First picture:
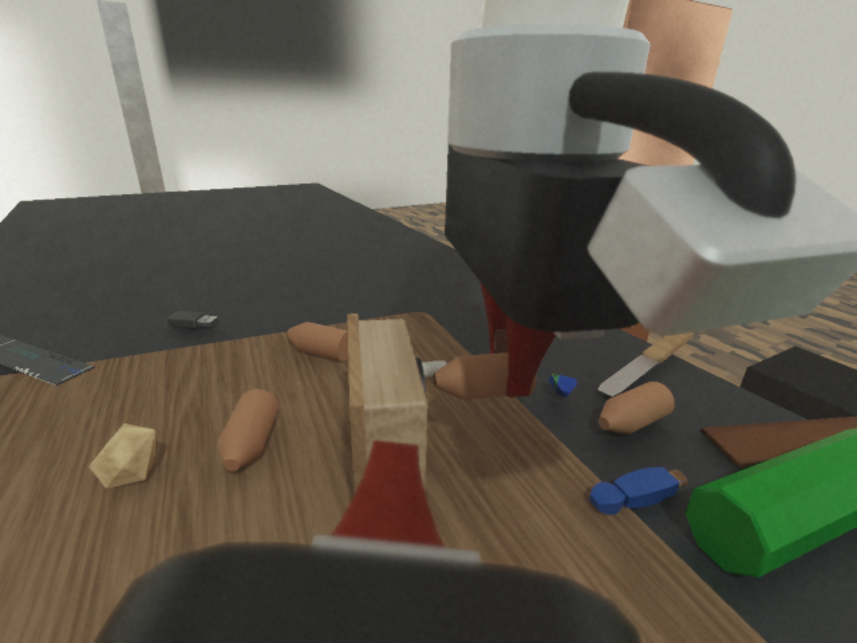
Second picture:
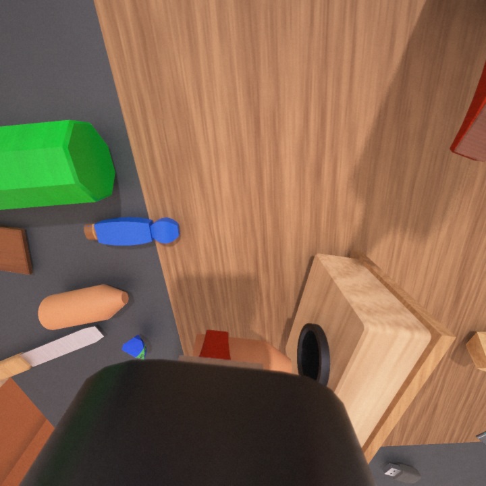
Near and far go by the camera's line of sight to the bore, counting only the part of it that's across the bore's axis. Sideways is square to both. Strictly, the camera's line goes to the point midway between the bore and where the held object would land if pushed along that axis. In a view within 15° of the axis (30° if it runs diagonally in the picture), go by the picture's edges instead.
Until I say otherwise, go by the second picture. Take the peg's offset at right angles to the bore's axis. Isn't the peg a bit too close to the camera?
No
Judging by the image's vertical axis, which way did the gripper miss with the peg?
Down
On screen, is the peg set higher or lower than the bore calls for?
lower
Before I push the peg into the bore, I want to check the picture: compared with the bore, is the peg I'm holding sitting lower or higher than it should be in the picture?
lower
